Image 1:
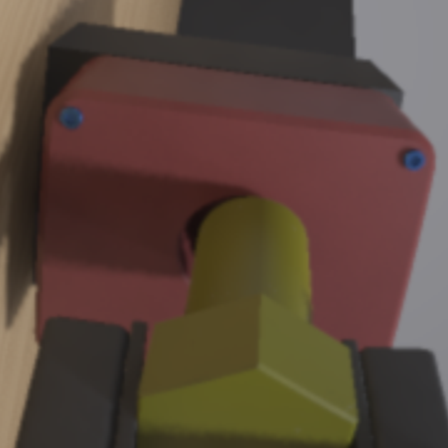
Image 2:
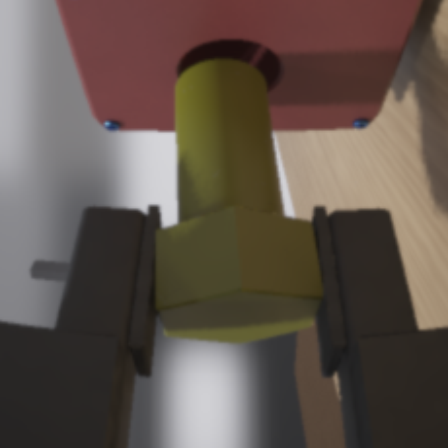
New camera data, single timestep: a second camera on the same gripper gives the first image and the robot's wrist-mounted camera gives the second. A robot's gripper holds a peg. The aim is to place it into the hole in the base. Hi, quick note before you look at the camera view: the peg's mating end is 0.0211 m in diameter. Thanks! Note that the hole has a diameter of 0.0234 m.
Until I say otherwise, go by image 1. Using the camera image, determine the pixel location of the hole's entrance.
[238, 253]
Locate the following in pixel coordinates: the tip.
[252, 244]
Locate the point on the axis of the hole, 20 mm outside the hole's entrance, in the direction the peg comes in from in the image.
[241, 301]
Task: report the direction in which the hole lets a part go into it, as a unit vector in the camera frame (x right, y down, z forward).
[-0.02, -0.17, 0.99]
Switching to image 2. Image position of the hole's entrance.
[230, 72]
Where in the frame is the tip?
[220, 90]
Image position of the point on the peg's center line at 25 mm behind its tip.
[228, 182]
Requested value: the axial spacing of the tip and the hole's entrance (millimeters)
2.7
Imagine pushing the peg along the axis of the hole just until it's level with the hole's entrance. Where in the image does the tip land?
[220, 81]
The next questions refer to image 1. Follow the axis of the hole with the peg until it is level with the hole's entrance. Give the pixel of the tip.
[252, 239]
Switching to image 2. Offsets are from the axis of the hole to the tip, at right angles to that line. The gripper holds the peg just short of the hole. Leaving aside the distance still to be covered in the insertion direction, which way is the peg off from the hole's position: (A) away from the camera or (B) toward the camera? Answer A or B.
A
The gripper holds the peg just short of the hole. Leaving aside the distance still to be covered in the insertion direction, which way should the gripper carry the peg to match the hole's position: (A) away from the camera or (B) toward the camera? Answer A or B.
B
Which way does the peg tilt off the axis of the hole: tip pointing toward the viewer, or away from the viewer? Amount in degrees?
6° away
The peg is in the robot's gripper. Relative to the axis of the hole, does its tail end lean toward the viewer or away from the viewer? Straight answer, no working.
toward
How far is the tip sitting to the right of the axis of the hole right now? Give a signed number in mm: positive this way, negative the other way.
-2.3
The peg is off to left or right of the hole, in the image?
Left
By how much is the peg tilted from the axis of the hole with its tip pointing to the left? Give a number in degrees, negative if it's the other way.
+3
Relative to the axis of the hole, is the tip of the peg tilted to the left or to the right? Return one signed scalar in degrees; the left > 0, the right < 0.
+3
